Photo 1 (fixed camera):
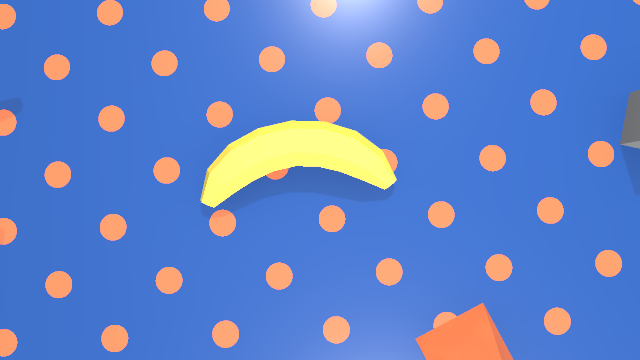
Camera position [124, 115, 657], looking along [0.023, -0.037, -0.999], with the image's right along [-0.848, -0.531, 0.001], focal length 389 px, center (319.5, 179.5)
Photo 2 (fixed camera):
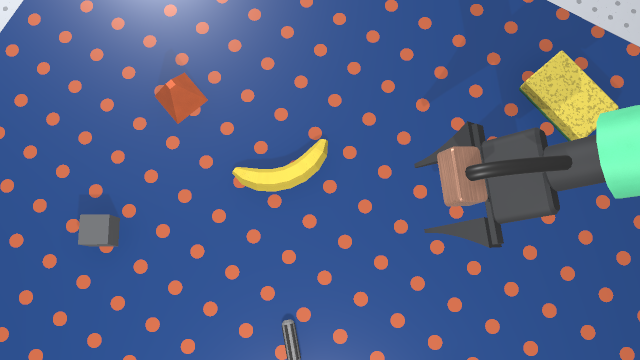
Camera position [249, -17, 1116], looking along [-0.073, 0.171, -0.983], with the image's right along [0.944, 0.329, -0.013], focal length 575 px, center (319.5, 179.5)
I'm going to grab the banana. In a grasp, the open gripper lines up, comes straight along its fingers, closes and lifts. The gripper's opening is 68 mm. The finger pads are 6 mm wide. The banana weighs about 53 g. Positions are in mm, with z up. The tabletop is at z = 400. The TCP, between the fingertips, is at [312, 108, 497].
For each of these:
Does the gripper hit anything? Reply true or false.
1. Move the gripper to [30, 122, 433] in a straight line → false
